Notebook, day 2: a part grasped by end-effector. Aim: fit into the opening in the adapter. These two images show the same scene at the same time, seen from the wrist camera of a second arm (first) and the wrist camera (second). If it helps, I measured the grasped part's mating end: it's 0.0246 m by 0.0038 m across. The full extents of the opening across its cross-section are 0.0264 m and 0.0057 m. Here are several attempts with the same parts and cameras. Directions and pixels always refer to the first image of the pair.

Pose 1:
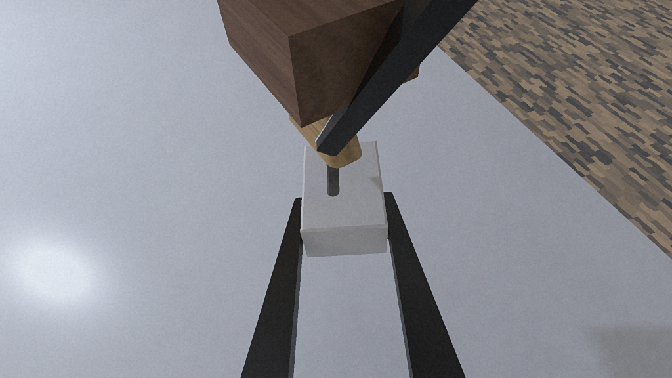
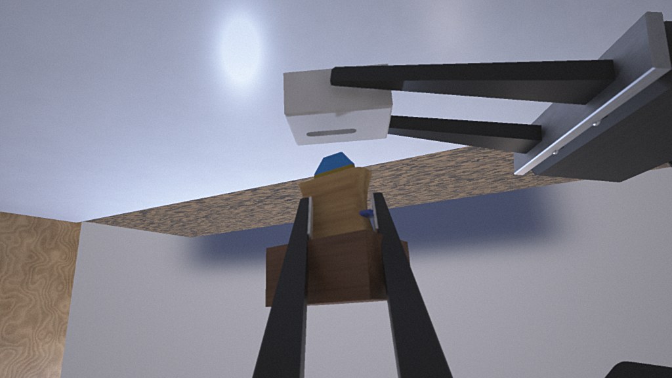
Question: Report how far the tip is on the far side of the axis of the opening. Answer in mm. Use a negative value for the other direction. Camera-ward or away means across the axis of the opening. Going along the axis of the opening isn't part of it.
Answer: 0
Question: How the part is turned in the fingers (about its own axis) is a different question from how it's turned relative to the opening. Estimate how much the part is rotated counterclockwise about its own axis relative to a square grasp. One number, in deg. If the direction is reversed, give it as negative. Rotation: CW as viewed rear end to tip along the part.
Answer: 31
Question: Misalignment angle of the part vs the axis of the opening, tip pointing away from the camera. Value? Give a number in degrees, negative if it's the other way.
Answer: 0
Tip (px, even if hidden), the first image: [325, 156]
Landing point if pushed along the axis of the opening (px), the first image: [327, 173]
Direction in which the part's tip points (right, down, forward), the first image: [0.03, 0.62, 0.78]

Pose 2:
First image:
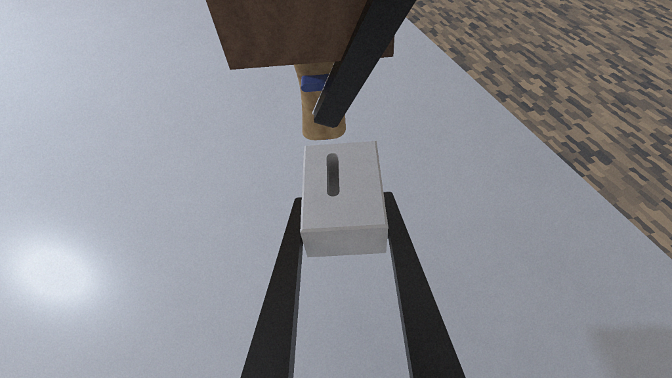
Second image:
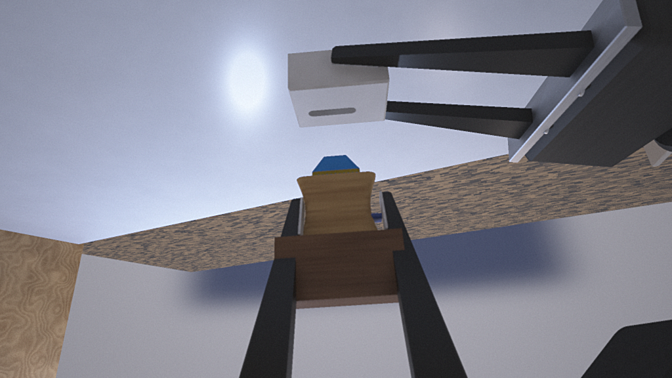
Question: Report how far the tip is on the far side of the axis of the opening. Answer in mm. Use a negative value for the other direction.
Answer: 0
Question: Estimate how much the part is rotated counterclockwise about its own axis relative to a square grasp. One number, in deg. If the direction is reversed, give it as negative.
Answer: 0
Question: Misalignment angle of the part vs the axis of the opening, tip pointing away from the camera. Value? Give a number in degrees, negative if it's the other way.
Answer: 0
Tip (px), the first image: [327, 129]
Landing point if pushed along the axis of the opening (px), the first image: [332, 173]
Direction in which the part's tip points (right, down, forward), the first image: [0.07, 0.62, 0.78]

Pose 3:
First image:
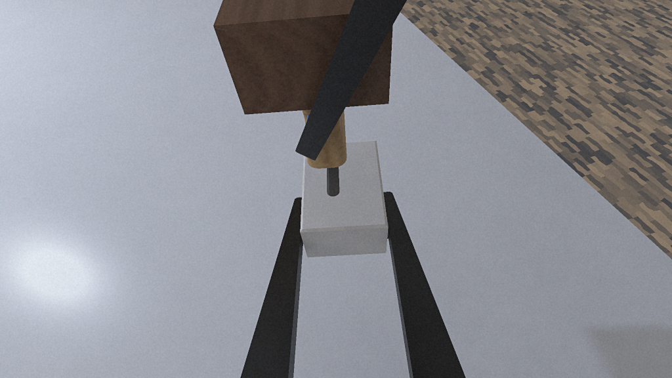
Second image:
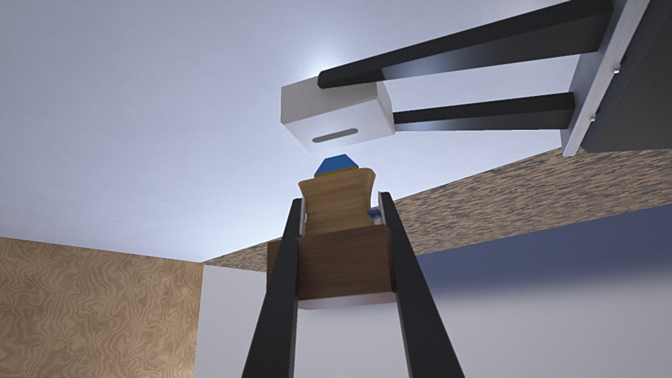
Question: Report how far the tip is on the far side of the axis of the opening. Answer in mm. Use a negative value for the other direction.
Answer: 1
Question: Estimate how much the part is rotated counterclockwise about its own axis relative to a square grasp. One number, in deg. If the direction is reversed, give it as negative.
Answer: 18
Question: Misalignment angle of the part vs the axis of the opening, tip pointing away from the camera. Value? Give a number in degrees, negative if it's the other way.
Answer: 0
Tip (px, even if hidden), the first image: [329, 154]
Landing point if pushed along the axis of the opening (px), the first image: [331, 172]
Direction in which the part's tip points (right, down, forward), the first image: [0.07, 0.61, 0.79]

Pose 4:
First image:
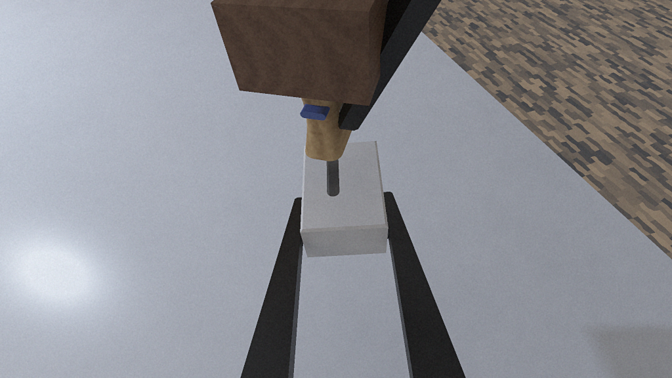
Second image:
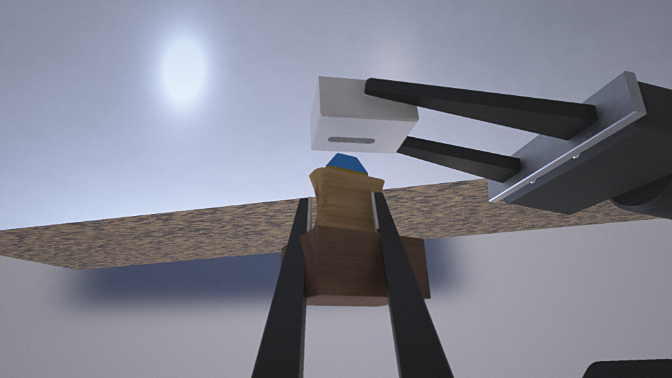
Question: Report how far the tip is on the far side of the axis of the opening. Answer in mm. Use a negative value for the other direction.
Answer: 4
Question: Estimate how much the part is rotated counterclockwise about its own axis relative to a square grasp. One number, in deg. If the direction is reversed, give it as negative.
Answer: -32
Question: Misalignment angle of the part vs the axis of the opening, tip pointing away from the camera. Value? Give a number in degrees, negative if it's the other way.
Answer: -2
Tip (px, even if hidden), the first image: [337, 149]
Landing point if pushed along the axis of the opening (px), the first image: [338, 166]
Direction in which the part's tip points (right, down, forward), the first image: [0.07, 0.64, 0.77]
